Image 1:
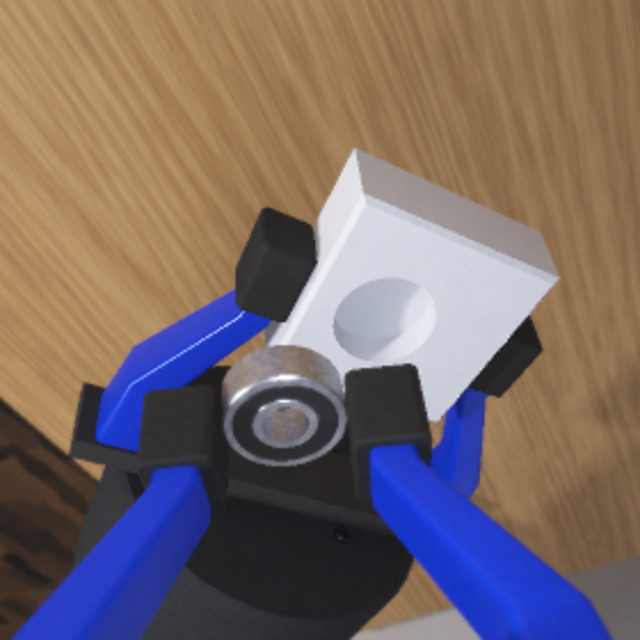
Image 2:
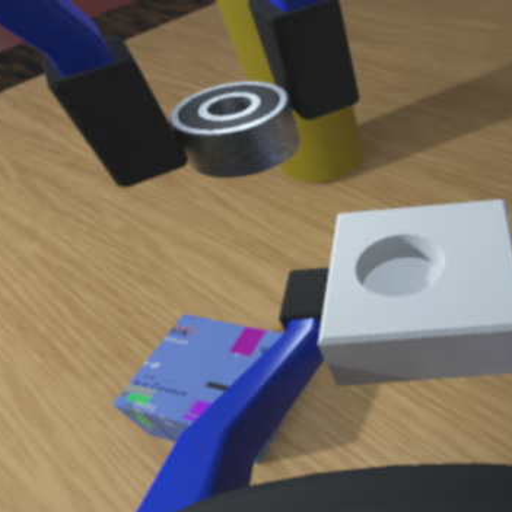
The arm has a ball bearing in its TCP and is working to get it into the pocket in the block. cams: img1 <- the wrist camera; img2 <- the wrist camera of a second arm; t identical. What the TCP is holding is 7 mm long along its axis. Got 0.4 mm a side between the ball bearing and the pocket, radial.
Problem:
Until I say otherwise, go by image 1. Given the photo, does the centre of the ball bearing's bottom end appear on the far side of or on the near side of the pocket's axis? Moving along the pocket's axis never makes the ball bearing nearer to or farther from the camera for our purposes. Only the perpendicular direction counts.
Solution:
Near side
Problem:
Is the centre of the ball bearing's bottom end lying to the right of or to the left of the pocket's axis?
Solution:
Left
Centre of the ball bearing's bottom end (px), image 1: (282, 393)
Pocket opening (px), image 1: (384, 322)
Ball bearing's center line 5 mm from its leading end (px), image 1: (284, 415)
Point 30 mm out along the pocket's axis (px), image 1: (405, 437)
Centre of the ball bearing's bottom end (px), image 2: (245, 147)
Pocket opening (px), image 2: (399, 263)
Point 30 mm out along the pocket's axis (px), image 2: (374, 131)
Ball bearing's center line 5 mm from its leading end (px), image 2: (234, 118)
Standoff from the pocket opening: 2.90 cm
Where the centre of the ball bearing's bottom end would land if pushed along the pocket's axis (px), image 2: (298, 270)
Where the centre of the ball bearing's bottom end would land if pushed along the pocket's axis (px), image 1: (276, 280)
